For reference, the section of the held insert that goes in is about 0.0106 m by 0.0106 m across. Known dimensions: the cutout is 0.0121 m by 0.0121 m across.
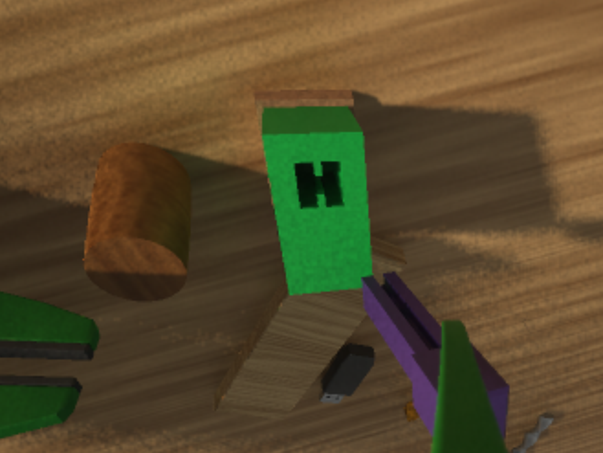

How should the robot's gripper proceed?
Tilt the held insert's back end 9 degrees left, pivoting on its leading end. Shift the held insert 7.3 mm left and 34.3 mm to the near side. Then push it straight in.
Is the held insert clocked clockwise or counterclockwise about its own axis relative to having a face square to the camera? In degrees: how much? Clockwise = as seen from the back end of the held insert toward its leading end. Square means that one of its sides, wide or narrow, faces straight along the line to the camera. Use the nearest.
29 degrees clockwise
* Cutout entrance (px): [319, 185]
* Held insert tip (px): [379, 290]
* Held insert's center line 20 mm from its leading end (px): [400, 319]
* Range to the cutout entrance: 15.6 cm
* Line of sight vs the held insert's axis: 30 degrees
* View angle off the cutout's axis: 17 degrees
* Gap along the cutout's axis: 2.3 mm
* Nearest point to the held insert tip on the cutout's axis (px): [320, 187]
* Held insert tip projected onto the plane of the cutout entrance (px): [378, 286]
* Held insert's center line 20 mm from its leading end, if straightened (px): [390, 322]
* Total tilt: 9 degrees
